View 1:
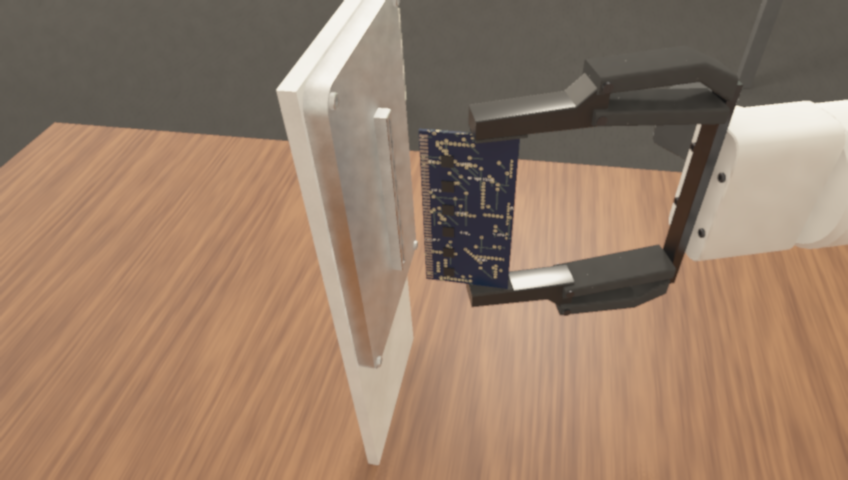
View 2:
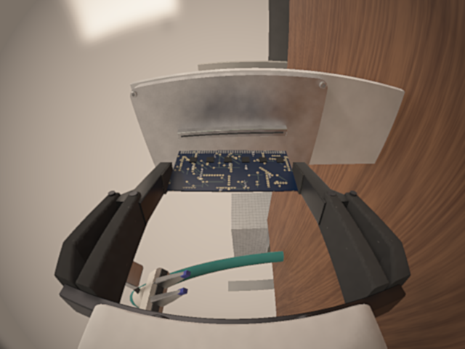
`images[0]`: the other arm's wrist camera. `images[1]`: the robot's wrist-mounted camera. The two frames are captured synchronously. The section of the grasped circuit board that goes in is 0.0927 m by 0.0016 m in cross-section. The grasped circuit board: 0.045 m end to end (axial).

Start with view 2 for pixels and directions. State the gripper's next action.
Turn the grasped circuit board 3 degrees counterclockwise, as seen from its back end. Shift the grasped circuit board 1 mm left and 8 mm toward the camera. Then slide it straight in.
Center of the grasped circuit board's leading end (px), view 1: (422, 211)
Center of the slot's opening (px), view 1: (397, 198)
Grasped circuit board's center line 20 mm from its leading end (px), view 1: (462, 215)
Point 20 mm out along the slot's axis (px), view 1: (436, 202)
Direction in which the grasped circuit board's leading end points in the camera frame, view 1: [-0.98, -0.11, 0.18]
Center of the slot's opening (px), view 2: (231, 133)
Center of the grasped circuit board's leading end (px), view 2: (232, 150)
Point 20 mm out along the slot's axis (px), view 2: (231, 147)
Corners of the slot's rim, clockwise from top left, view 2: (182, 135), (281, 131), (281, 133), (183, 137)
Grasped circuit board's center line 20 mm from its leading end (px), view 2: (232, 166)
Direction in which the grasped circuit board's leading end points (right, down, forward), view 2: [0.00, -0.71, 0.71]
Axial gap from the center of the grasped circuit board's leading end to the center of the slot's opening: 15 mm
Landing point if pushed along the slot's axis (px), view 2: (232, 140)
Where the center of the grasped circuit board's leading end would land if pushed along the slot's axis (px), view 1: (393, 208)

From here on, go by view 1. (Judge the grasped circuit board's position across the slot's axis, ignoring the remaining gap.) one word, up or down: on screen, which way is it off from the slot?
down

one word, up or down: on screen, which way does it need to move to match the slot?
up
